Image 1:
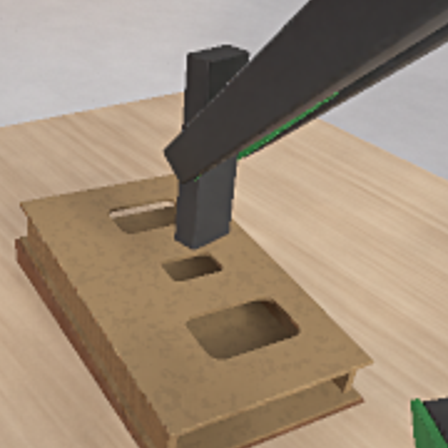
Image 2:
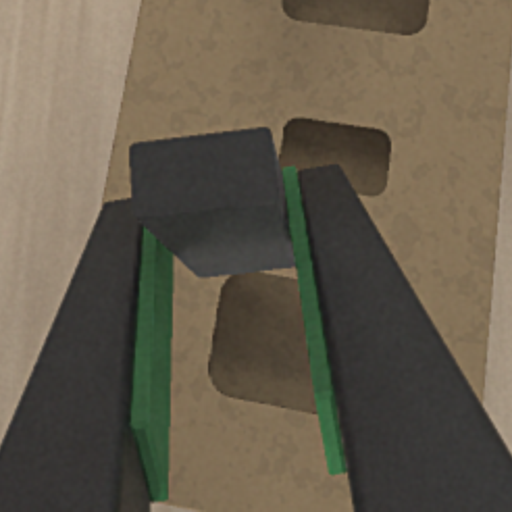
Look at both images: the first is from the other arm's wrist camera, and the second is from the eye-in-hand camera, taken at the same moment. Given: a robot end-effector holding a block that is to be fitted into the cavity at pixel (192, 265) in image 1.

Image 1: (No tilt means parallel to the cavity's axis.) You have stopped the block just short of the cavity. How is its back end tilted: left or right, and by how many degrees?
Left, 3°

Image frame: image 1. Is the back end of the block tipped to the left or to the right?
left

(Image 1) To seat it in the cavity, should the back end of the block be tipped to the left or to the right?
right

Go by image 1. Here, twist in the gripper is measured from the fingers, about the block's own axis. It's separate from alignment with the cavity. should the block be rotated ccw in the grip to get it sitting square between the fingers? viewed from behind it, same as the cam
yes

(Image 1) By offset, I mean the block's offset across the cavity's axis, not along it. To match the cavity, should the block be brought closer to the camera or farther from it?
Farther

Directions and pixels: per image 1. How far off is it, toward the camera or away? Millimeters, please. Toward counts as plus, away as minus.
+23 mm

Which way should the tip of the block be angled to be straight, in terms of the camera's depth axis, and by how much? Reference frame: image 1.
Away from the camera, 5°

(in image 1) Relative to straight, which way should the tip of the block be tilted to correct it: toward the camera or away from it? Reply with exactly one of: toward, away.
away

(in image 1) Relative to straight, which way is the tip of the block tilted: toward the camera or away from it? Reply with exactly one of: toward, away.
toward

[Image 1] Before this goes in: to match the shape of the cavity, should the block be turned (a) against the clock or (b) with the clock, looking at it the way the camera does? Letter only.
b
